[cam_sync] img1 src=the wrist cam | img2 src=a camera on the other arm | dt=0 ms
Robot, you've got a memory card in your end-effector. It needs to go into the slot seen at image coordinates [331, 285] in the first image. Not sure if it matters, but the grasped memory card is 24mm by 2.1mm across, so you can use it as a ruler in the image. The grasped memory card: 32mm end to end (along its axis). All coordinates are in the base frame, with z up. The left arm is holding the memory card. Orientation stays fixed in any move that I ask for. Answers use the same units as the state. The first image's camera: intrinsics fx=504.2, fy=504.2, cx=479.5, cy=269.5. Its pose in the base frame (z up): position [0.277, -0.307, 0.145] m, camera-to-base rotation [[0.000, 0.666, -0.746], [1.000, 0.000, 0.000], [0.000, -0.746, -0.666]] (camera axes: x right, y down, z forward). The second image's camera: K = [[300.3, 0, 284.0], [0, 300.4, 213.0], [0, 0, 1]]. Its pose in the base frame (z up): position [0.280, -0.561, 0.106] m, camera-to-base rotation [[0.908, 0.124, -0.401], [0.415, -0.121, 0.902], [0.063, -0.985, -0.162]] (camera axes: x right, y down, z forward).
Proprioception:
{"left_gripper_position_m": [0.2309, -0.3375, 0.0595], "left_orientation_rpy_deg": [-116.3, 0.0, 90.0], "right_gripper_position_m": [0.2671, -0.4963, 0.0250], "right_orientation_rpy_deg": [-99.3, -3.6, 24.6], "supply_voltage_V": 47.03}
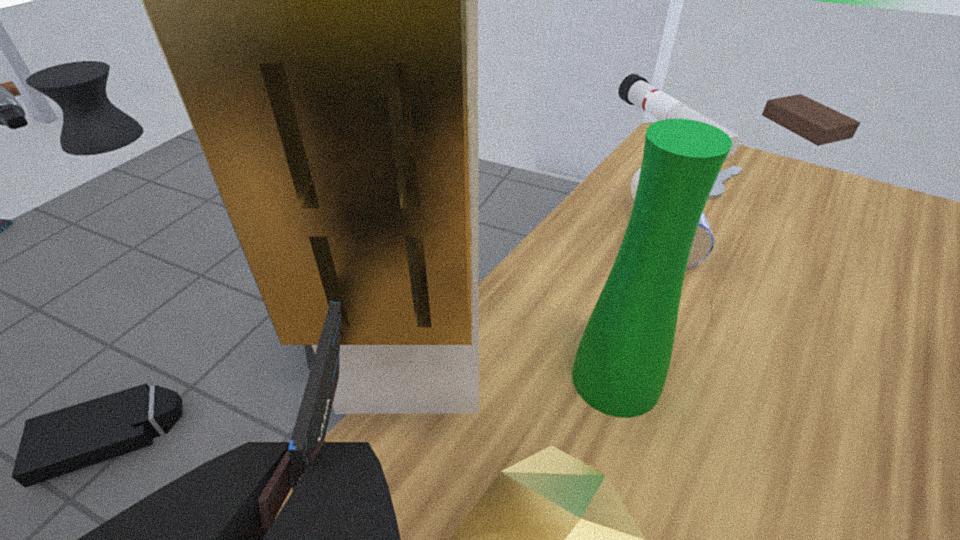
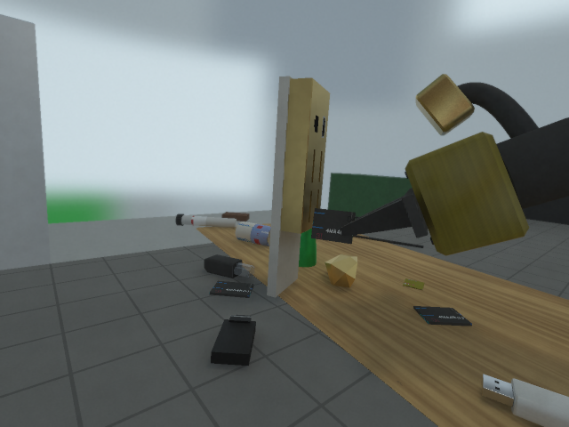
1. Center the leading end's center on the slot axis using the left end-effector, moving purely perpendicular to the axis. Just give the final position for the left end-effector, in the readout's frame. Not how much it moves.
[0.2309, -0.3367, 0.0723]

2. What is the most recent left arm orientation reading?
[-116.3, 0.0, 90.0]

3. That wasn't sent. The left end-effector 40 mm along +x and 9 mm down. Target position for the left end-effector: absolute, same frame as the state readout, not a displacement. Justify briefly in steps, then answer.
Now at [0.2309, -0.3375, 0.0595]
Move by [0.0400, 0.0000, -0.0090]
x: 0.2309 + 0.0400 = 0.2709
y: -0.3375 + 0.0000 = -0.3375
z: 0.0595 - 0.0090 = 0.0505
=> [0.2709, -0.3375, 0.0505]
